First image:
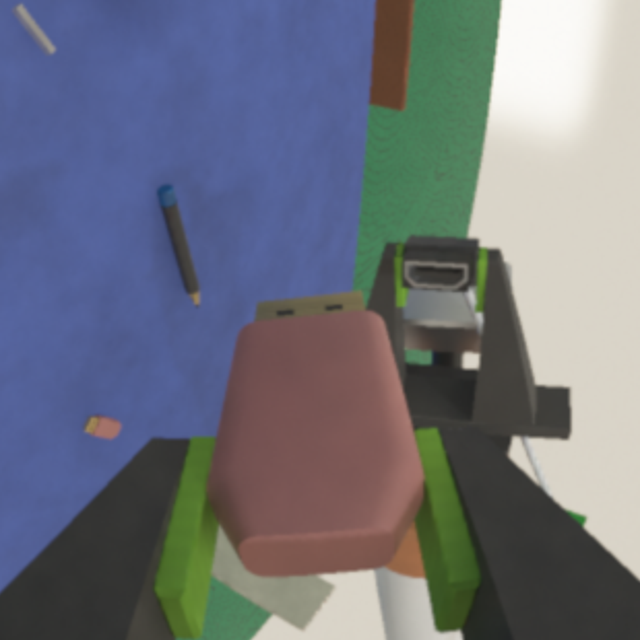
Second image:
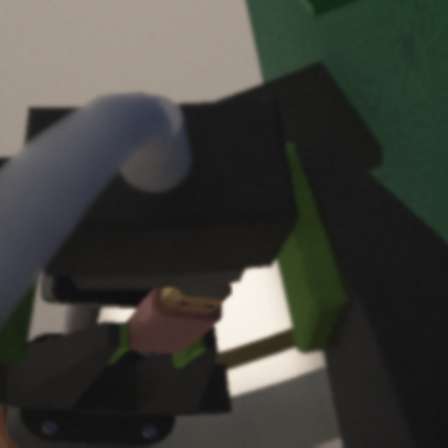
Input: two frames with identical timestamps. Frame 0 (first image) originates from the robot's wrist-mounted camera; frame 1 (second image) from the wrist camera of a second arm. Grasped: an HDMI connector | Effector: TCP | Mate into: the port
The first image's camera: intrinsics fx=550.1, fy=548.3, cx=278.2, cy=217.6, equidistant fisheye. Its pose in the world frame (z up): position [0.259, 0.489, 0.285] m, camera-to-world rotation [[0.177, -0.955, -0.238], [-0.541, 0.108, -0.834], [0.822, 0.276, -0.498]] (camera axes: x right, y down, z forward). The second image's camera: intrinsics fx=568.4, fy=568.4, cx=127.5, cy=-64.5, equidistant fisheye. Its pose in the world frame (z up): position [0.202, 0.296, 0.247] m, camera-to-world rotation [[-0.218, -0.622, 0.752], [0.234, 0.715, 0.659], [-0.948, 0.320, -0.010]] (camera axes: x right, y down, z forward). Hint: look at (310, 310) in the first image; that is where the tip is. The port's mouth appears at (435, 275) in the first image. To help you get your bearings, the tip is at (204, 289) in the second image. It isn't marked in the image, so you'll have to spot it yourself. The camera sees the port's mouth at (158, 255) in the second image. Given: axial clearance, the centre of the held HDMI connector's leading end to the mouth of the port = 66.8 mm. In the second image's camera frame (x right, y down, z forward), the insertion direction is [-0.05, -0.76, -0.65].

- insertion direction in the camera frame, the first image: [0.38, -0.16, 0.91]
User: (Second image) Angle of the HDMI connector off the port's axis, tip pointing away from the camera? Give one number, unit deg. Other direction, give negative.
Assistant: 13.1
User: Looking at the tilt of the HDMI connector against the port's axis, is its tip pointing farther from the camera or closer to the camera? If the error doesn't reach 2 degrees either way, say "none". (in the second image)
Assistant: farther
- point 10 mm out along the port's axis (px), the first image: (430, 286)
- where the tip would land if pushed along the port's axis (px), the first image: (398, 226)
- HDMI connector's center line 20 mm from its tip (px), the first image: (313, 399)
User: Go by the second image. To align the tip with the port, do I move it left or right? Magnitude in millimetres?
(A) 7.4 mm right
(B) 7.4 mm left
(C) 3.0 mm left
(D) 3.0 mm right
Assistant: B
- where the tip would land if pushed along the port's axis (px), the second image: (236, 156)
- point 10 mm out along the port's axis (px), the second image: (158, 277)
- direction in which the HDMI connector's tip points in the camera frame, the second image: [0.29, -0.82, -0.49]
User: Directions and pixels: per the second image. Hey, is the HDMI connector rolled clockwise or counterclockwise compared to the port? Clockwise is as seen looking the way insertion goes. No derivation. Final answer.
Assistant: counterclockwise
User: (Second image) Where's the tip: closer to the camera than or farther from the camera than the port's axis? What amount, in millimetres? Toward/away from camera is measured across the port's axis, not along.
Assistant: 13.7 mm farther
